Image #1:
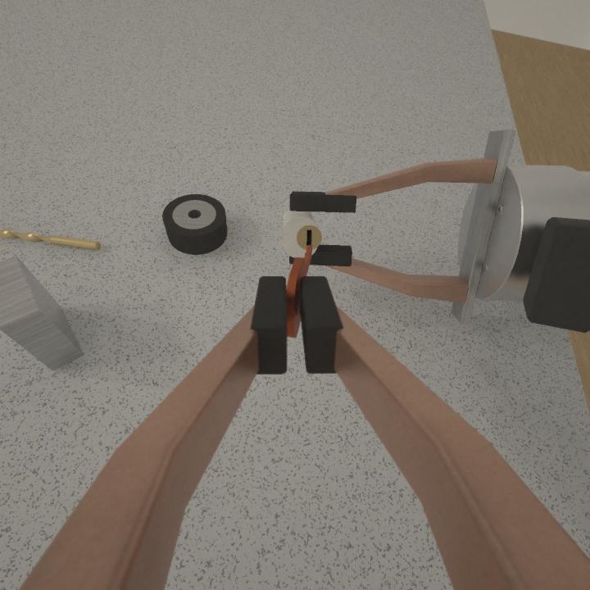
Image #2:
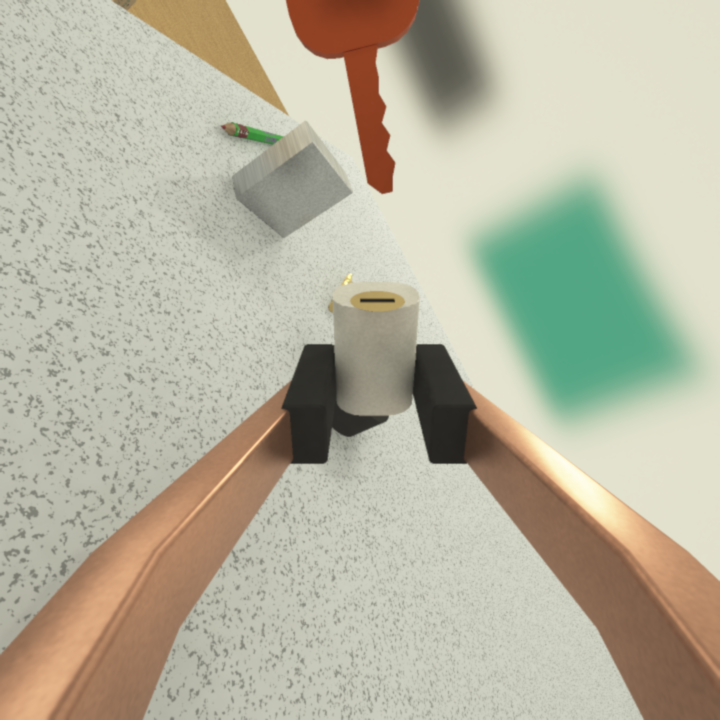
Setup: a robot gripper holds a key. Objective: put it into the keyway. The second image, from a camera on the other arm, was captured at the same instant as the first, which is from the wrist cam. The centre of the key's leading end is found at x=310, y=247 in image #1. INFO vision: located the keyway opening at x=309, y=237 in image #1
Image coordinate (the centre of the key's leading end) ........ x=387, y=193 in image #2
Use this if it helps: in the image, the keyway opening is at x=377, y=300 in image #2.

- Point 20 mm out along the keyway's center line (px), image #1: x=312, y=247
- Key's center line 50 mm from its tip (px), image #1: x=292, y=309
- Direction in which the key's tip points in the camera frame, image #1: [0.16, -0.56, 0.81]
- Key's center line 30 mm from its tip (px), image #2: x=360, y=42
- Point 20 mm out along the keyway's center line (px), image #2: x=378, y=221
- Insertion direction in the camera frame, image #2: [0.00, 0.87, 0.49]
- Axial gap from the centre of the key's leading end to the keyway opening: 26.1 mm
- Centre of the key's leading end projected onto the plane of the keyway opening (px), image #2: x=384, y=298
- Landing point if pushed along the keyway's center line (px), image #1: x=306, y=234

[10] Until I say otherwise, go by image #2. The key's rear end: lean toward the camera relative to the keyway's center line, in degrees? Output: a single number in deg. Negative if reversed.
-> -11

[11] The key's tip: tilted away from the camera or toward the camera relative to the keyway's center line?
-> Toward

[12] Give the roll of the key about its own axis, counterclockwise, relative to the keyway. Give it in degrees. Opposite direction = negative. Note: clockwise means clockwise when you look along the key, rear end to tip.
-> 0

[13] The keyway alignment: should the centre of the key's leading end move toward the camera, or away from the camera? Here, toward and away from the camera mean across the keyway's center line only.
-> Toward

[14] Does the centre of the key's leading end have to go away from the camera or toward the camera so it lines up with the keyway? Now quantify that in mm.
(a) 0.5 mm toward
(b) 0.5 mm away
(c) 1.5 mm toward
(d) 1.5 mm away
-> c

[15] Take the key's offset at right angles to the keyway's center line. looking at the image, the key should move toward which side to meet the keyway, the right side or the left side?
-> the left side

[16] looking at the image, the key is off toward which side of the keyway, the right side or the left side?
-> the right side

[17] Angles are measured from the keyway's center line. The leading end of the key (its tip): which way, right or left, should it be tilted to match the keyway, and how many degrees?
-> Left, 12°

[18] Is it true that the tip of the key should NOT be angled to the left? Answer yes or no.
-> no

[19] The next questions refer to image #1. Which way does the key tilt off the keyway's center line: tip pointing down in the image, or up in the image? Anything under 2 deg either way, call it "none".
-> Up

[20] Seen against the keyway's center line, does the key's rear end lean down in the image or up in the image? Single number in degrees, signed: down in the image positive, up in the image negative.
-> 12
